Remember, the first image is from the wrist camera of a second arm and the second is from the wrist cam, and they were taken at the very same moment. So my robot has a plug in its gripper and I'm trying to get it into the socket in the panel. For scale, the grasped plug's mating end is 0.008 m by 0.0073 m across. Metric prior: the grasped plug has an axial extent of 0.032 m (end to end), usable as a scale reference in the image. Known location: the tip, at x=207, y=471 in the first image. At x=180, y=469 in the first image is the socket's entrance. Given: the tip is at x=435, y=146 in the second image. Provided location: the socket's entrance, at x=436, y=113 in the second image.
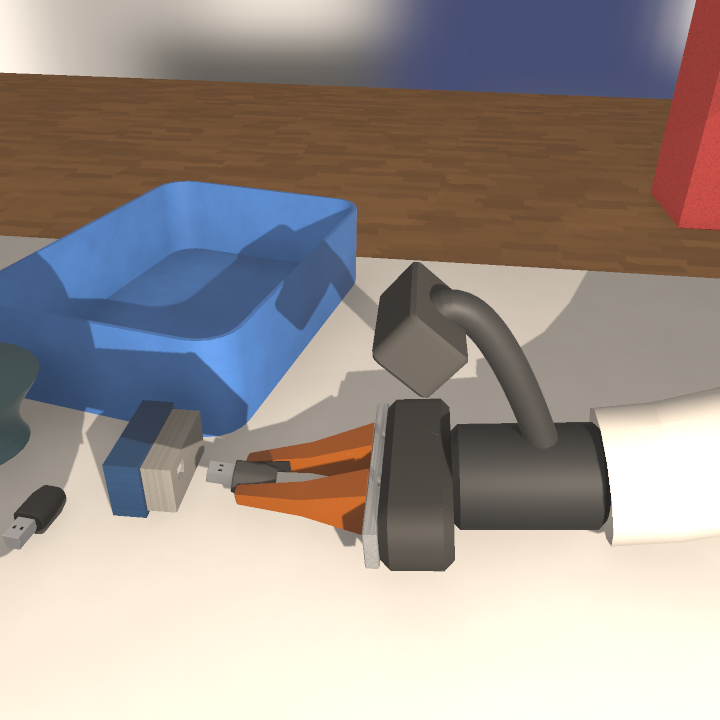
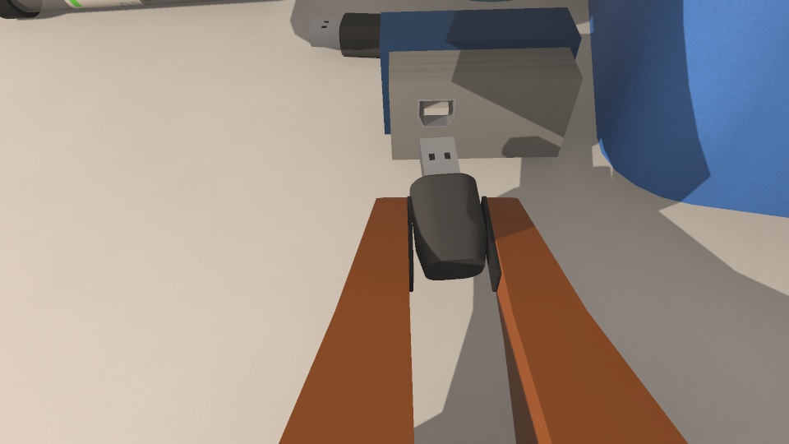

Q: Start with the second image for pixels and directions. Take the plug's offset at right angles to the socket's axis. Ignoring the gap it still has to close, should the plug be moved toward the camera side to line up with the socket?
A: No
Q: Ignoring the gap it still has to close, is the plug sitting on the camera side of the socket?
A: Yes
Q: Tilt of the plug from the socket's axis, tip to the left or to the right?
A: left
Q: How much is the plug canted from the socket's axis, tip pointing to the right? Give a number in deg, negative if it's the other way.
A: -3.6
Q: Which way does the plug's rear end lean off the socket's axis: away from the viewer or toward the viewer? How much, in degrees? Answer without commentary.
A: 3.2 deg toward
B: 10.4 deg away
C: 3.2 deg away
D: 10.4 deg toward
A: B
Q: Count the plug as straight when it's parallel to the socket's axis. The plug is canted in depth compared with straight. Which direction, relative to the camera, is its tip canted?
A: Toward the camera
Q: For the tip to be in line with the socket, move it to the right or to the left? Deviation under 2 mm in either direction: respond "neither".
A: neither
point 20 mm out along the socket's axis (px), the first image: x=222, y=472
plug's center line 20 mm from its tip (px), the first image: x=250, y=478
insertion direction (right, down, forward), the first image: [-1.00, -0.06, 0.07]
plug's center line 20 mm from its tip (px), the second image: x=446, y=219
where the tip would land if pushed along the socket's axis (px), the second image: x=432, y=111
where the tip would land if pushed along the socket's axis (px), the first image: x=180, y=469
